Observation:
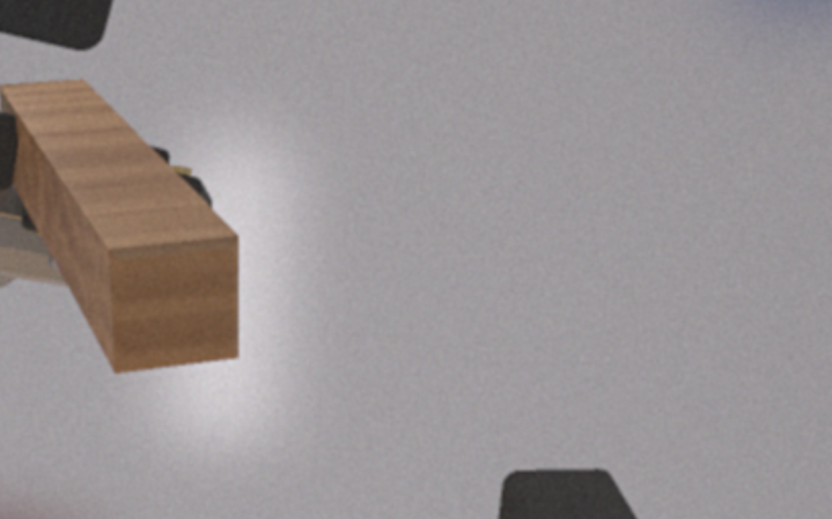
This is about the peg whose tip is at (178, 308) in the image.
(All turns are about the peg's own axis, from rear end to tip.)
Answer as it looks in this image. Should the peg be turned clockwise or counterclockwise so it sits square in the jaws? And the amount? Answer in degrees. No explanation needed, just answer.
clockwise, 17°
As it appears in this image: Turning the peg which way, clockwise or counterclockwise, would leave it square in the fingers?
clockwise
